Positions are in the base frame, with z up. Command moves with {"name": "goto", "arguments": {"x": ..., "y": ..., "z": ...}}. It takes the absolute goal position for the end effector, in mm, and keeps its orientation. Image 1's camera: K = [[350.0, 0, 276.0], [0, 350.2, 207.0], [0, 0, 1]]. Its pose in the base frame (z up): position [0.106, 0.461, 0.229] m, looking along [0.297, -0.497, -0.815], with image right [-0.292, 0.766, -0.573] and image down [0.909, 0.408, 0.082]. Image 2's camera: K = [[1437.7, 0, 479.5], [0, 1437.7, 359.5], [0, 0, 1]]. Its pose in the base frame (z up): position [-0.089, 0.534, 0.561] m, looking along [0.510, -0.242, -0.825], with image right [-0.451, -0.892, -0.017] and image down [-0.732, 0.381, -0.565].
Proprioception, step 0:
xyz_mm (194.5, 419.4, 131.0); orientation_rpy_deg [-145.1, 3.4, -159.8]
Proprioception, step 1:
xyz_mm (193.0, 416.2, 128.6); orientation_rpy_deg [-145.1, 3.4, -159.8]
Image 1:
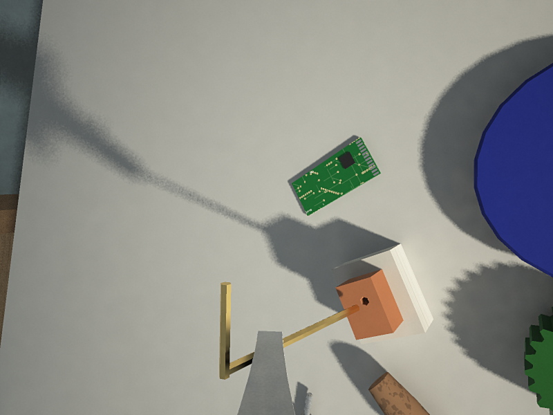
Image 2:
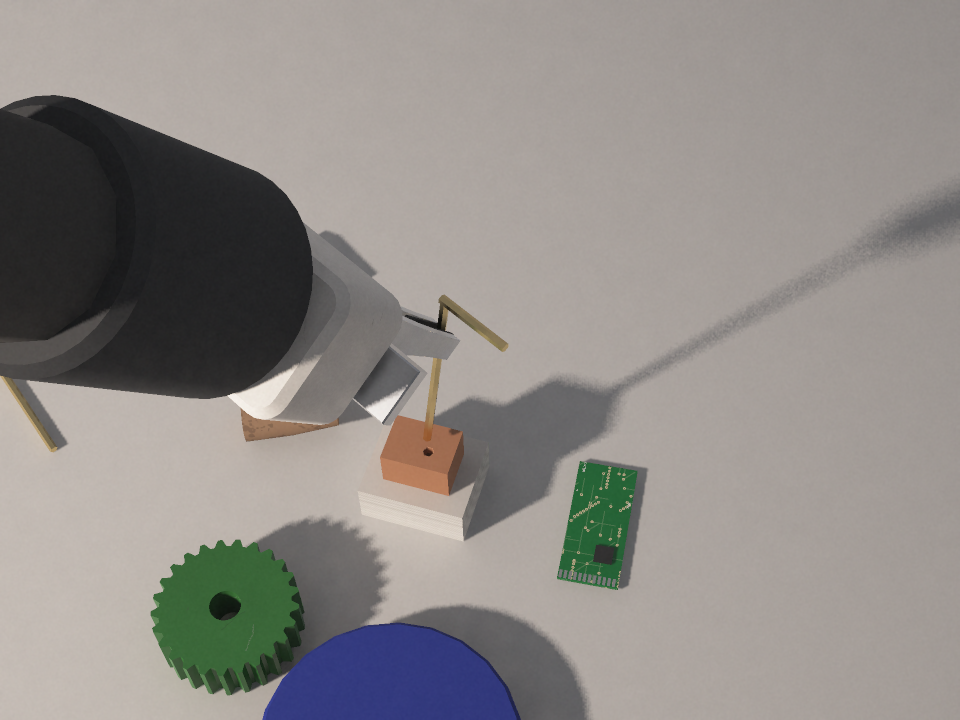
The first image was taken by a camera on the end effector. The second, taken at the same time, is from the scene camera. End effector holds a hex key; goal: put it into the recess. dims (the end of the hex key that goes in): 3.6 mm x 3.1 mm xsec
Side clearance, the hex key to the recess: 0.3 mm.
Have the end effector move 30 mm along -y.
{"name": "goto", "arguments": {"x": 193.0, "y": 386.2, "z": 128.6}}
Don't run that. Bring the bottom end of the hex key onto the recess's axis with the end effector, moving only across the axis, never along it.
{"name": "goto", "arguments": {"x": 190.2, "y": 417.3, "z": 128.6}}
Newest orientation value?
[-145.1, 3.4, -159.8]
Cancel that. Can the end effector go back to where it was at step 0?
{"name": "goto", "arguments": {"x": 194.5, "y": 419.4, "z": 131.0}}
